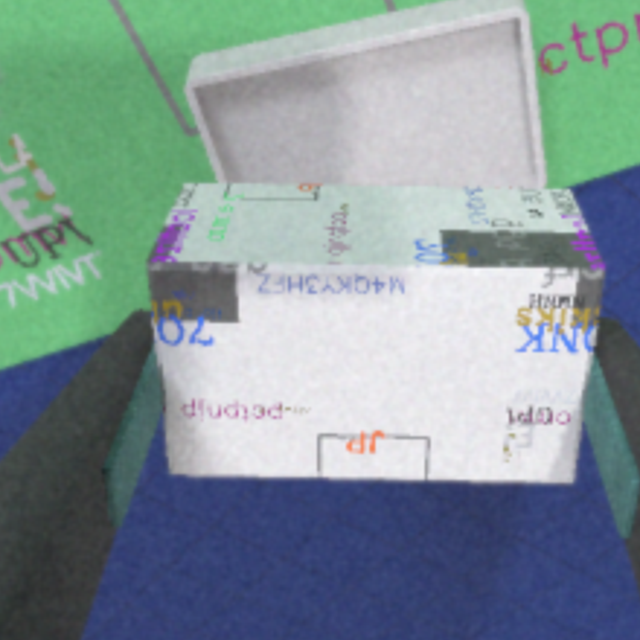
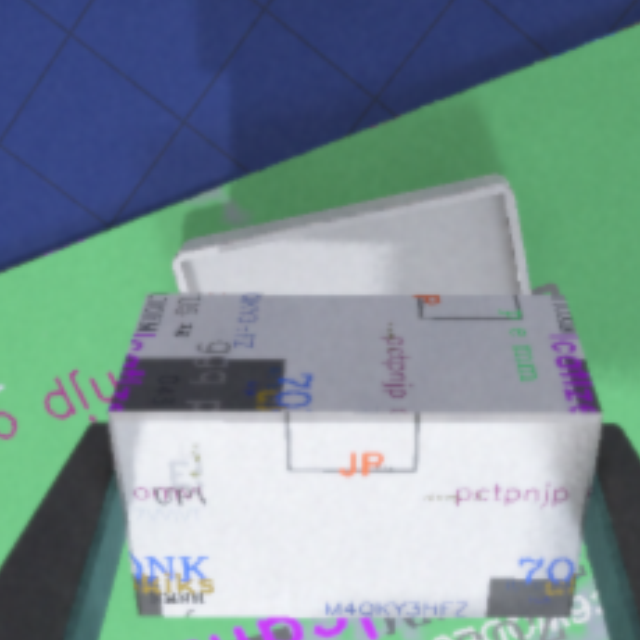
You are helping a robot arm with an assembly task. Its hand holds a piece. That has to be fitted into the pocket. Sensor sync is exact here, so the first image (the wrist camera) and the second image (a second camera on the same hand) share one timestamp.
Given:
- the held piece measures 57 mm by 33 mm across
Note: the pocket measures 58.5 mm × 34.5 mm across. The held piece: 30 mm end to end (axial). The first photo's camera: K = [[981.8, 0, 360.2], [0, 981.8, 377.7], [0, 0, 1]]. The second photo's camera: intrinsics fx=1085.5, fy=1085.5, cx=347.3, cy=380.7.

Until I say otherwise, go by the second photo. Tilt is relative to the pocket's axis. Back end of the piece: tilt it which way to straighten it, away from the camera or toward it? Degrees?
Toward the camera, 12°

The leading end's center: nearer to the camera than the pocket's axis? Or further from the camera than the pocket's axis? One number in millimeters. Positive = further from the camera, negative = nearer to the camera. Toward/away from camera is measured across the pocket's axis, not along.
-2

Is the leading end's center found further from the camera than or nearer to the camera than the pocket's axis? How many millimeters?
nearer, 2 mm

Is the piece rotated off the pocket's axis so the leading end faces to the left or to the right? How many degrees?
left, 3°

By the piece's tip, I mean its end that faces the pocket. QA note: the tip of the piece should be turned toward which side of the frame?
Right

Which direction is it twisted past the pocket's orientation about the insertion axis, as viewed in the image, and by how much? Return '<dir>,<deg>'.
clockwise,13

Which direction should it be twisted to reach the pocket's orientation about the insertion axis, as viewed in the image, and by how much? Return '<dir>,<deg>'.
counterclockwise,13

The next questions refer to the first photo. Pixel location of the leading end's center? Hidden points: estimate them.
(374, 284)

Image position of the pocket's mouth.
(372, 139)

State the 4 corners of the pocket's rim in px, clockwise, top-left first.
(192, 87), (519, 16), (538, 187), (248, 242)

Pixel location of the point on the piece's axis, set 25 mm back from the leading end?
(373, 364)

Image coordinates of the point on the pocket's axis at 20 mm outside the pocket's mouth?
(375, 199)

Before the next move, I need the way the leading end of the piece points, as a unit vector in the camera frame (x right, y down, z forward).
[0.02, -0.52, 0.85]

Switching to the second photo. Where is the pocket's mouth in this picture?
(360, 319)

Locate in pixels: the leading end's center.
(354, 391)

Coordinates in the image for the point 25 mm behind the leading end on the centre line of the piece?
(354, 502)

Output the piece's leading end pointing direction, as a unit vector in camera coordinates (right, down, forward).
[0.01, -0.55, 0.83]

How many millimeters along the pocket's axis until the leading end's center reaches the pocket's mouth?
41 mm

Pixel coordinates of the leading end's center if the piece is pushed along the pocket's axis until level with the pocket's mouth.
(362, 306)

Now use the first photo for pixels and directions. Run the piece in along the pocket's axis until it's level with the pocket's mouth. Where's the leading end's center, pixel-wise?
(370, 150)
